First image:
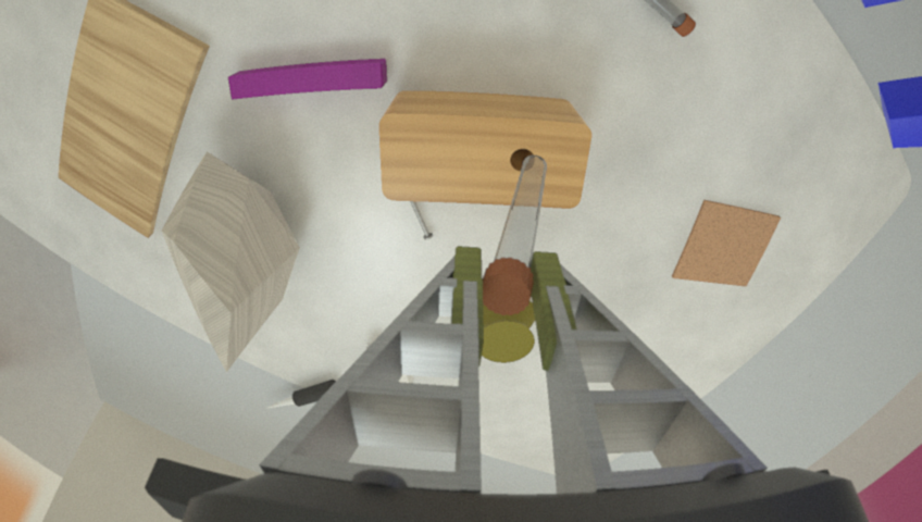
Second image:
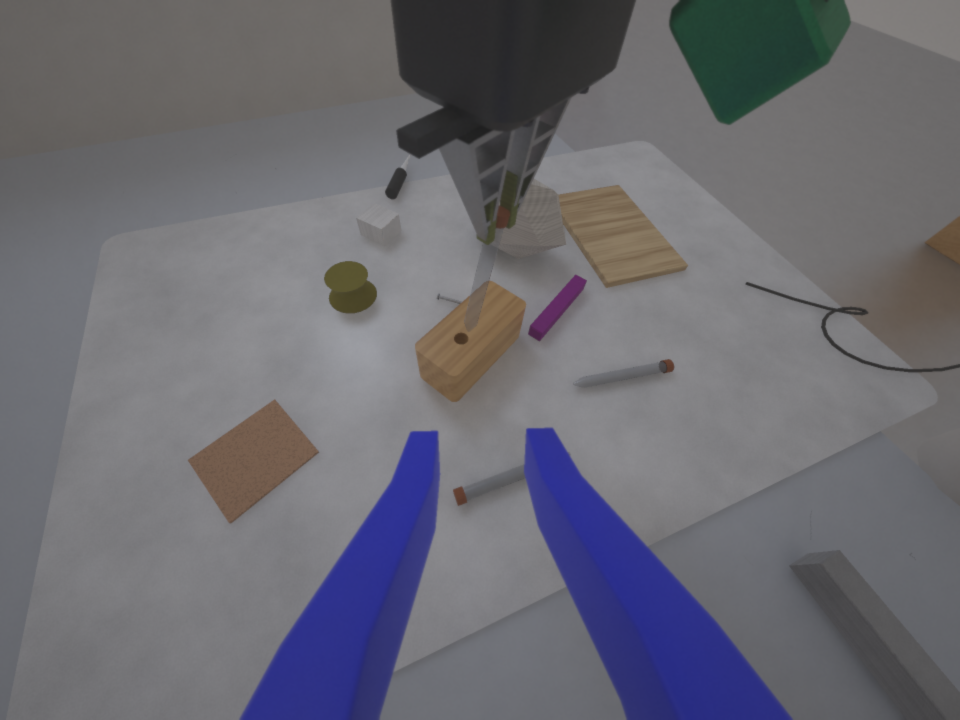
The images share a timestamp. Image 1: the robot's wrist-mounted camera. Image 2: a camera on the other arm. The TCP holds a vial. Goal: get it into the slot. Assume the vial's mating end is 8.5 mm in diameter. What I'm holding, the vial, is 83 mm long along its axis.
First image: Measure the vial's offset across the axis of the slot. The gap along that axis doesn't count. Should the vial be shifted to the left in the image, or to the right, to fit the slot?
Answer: It should be shifted to the left.
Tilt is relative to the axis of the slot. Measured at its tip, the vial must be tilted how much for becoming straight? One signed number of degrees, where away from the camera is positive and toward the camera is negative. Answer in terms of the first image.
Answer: -6.3°
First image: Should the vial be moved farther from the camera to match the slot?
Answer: Yes
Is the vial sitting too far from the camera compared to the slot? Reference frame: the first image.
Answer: No
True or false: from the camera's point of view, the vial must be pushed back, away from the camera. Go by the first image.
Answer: True
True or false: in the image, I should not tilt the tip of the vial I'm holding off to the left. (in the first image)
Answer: False
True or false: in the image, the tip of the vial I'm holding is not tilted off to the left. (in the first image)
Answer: True
